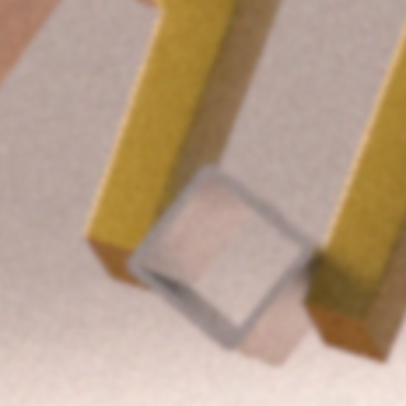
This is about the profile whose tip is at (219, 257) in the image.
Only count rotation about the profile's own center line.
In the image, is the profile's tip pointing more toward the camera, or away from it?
toward
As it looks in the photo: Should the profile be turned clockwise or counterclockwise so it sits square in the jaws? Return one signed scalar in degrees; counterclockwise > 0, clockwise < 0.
22
